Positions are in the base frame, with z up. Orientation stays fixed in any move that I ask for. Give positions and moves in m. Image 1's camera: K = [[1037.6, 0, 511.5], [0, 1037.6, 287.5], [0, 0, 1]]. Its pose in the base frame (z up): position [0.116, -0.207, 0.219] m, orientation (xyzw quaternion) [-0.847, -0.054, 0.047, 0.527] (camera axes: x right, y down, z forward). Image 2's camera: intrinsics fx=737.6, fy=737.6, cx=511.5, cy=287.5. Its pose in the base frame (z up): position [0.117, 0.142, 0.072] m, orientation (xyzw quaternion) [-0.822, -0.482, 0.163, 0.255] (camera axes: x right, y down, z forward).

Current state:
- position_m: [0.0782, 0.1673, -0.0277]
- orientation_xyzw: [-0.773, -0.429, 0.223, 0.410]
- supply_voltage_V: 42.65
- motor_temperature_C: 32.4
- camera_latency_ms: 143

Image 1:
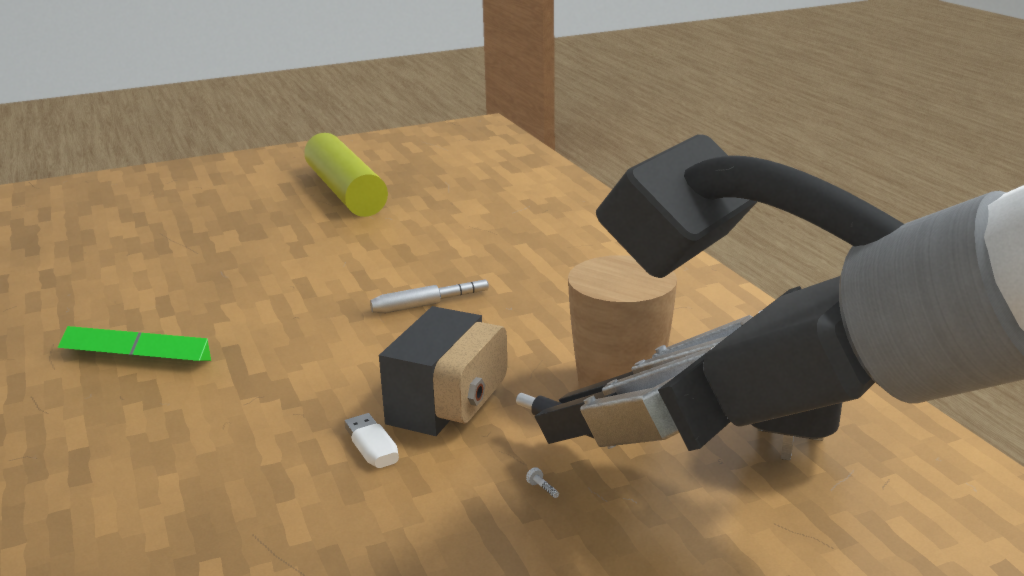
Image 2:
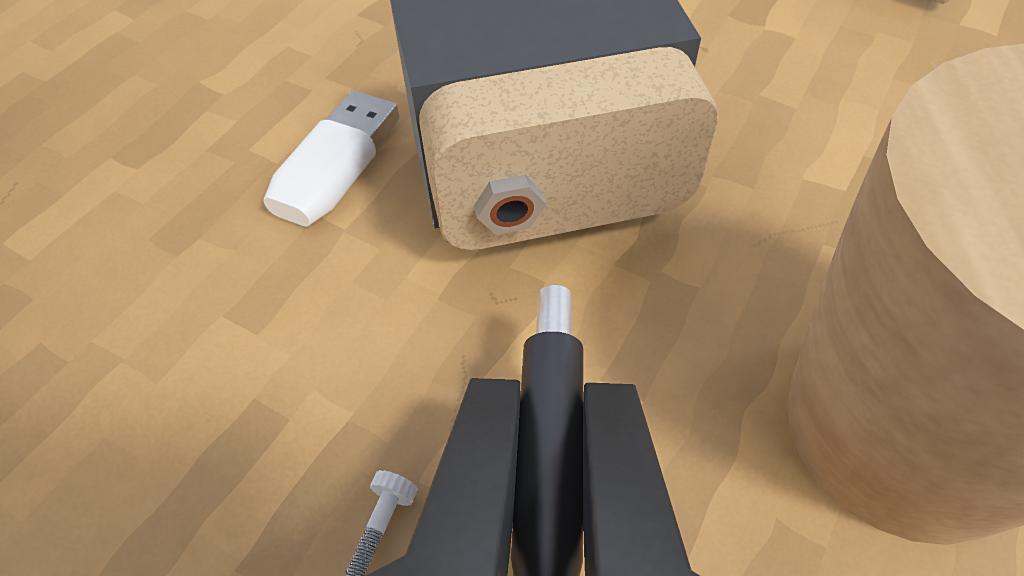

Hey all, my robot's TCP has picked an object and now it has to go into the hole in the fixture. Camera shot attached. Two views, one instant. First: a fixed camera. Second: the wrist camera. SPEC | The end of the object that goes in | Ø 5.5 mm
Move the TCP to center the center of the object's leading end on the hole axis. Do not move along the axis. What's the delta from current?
[-0.0008, -0.0029, 0.0008]
